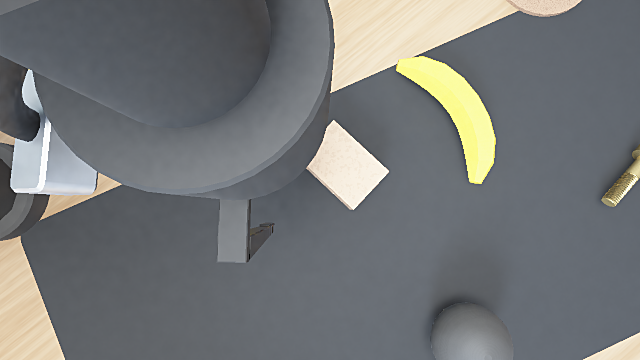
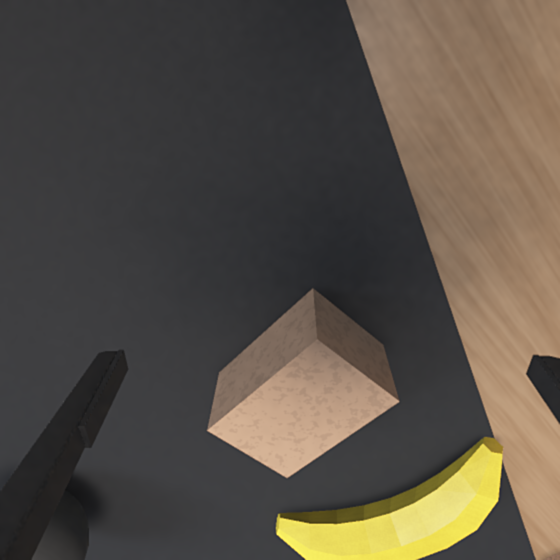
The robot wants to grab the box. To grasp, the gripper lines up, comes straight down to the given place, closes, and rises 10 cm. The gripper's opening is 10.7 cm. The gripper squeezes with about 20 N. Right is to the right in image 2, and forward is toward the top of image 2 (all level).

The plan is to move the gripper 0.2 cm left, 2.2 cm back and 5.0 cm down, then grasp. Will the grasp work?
No

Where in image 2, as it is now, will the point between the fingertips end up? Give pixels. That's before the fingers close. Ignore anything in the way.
(307, 319)

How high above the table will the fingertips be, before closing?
1.6 cm
